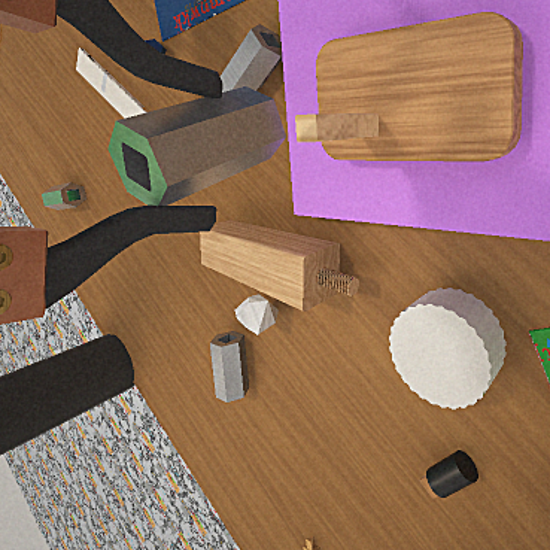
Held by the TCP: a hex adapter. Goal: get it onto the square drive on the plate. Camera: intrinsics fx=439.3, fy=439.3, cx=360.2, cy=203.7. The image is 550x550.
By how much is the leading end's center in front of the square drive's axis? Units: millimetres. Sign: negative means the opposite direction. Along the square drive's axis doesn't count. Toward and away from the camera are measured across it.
0.1
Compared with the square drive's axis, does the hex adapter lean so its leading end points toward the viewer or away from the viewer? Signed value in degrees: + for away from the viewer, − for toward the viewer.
-1.0
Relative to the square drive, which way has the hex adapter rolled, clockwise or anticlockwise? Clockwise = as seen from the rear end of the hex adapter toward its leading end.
Clockwise
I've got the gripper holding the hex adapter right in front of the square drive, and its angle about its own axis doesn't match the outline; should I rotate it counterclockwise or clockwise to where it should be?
Rotate it 23.3° counterclockwise.
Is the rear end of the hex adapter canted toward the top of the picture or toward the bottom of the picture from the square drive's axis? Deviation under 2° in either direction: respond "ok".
Down
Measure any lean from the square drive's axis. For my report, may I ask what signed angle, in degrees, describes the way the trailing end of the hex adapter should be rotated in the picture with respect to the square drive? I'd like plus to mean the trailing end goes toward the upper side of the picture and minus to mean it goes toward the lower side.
+13.4°
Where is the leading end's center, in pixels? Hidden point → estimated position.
(259, 122)
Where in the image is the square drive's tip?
(306, 128)
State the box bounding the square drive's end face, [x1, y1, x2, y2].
[294, 113, 317, 142]
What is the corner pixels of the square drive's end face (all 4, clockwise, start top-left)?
(294, 115), (315, 113), (317, 141), (296, 142)
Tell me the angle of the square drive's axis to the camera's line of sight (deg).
41.0°
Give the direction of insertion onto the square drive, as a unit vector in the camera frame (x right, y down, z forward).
[0.56, -0.17, 0.81]
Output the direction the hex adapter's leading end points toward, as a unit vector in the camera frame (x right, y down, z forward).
[0.55, -0.40, 0.74]
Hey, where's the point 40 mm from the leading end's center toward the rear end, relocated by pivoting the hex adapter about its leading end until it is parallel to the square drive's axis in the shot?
(130, 127)
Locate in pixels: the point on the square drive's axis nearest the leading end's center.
(259, 130)
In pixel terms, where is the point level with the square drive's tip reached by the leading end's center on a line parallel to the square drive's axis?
(305, 121)
